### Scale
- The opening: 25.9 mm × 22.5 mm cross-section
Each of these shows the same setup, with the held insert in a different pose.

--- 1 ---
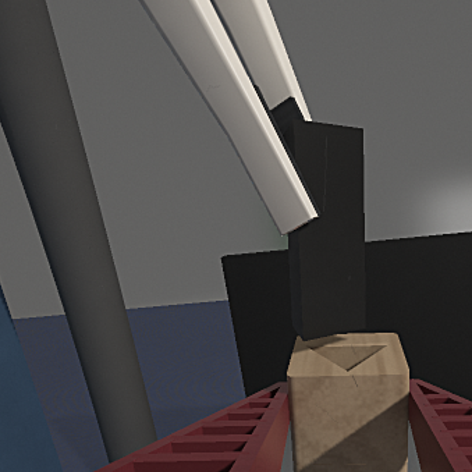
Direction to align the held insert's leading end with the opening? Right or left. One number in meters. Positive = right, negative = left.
0.008
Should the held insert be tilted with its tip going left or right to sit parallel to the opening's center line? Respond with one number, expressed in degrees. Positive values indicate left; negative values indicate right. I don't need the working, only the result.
0
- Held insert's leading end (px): (320, 331)
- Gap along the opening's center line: 0.005 m

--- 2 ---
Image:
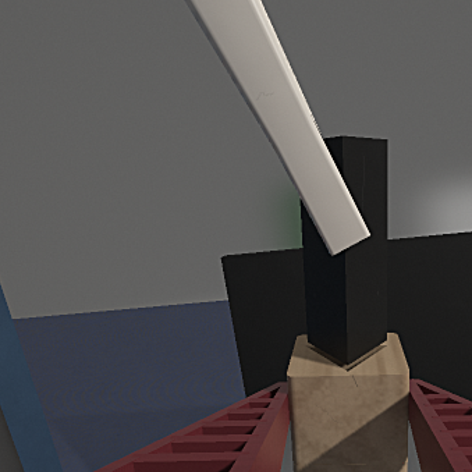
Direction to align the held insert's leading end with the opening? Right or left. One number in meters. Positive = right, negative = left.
0.000
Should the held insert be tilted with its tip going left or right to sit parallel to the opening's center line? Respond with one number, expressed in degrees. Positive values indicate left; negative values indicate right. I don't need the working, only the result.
0
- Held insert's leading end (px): (347, 348)
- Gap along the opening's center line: 0.001 m

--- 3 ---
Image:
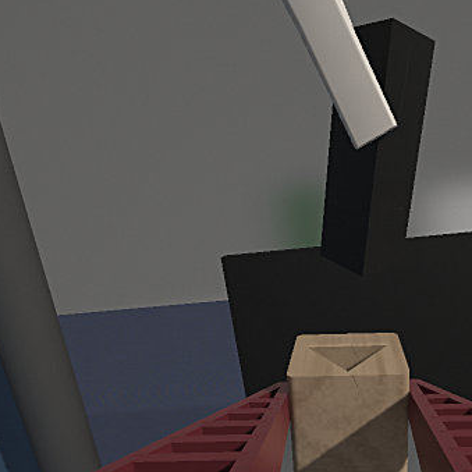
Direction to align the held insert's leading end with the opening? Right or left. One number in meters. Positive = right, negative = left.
-0.005
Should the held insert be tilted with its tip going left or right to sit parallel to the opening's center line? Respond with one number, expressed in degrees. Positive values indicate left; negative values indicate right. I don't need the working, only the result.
-7
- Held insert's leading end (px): (361, 264)
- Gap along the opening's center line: 0.026 m

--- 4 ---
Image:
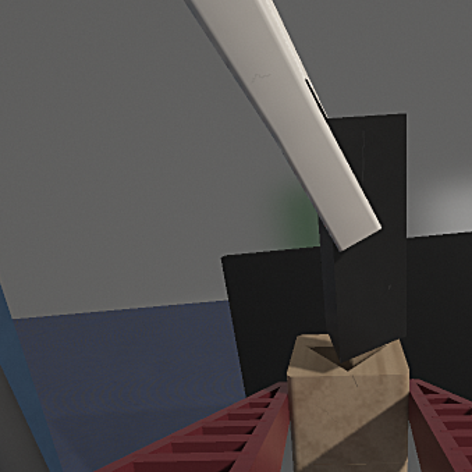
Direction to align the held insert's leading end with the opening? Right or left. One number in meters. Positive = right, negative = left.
-0.003
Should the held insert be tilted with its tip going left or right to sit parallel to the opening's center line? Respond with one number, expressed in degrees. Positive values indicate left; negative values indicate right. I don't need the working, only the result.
2
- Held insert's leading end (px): (357, 341)
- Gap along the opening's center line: 0.006 m

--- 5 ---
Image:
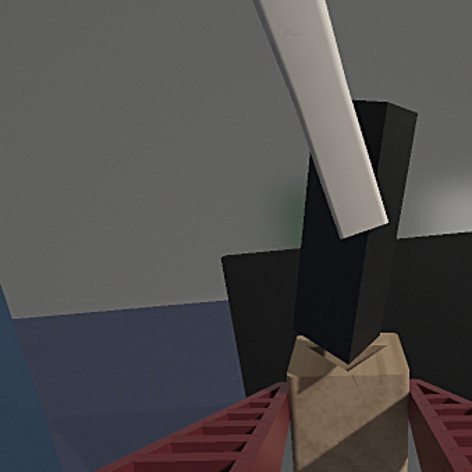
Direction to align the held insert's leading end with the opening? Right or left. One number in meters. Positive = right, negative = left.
0.002
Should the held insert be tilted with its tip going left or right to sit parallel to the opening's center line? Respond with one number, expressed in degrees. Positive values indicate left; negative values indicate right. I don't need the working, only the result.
-9
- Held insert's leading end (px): (340, 342)
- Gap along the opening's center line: 0.008 m

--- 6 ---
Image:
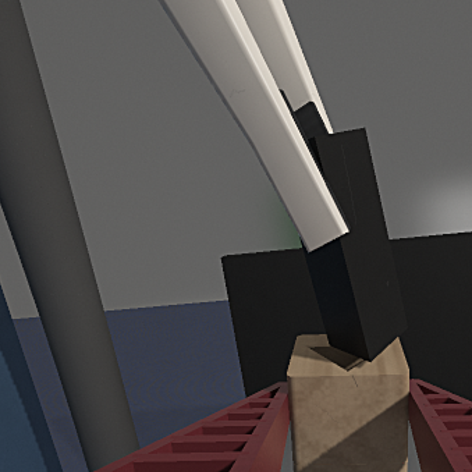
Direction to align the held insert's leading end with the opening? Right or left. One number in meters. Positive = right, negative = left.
-0.007
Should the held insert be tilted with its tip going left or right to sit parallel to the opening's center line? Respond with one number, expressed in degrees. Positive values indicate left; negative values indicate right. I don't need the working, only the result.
13
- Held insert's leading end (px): (369, 344)
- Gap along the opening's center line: 0.003 m

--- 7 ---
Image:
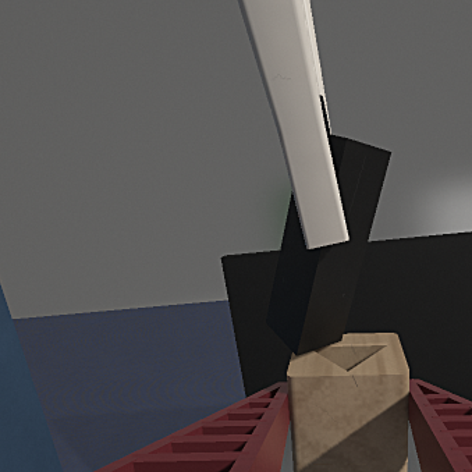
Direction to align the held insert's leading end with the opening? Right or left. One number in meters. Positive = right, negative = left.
0.014
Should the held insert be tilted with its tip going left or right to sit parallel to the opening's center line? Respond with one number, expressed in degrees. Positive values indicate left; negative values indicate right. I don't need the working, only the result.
-15
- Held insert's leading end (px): (301, 339)
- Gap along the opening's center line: 0.003 m

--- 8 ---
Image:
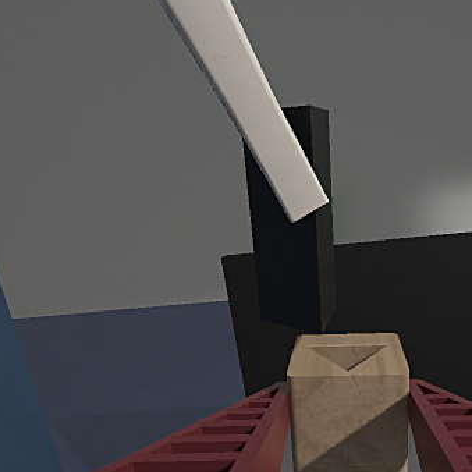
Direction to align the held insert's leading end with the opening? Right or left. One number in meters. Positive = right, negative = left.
0.012
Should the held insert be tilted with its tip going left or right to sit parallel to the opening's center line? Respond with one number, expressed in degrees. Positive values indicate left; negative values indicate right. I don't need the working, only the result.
0
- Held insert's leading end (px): (306, 320)
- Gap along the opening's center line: 0.009 m
